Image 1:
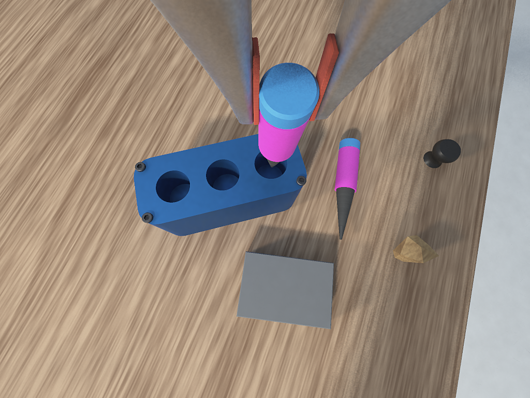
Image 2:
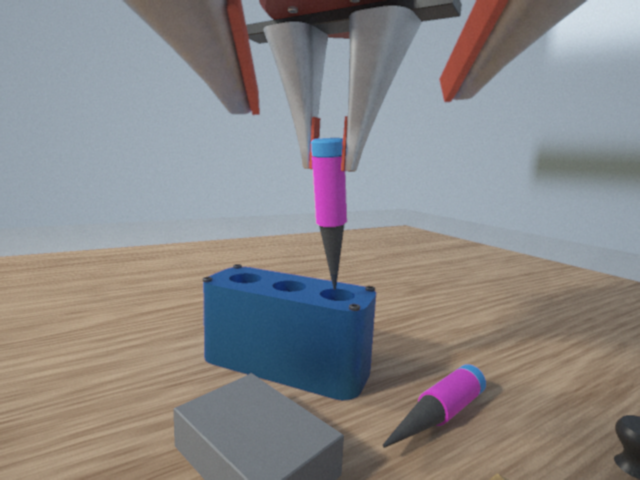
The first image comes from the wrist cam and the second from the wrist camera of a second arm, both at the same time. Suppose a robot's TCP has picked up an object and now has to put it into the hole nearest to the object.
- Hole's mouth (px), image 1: (270, 163)
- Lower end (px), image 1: (272, 166)
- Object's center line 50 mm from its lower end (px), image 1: (278, 137)
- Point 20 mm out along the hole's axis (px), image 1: (272, 149)
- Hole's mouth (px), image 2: (337, 294)
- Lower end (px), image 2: (334, 288)
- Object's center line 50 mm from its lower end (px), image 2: (331, 208)
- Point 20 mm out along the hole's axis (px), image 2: (339, 263)
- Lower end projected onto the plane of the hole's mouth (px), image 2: (334, 296)
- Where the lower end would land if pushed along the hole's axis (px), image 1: (271, 169)
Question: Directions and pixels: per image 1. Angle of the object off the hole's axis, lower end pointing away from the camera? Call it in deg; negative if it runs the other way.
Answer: 9
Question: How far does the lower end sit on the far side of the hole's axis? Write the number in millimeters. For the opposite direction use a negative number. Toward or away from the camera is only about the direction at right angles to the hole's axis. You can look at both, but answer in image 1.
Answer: -3.8
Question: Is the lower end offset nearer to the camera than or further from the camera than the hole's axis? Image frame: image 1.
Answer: Nearer
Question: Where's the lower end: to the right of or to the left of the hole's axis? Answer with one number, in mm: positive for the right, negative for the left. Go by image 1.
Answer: 1.1
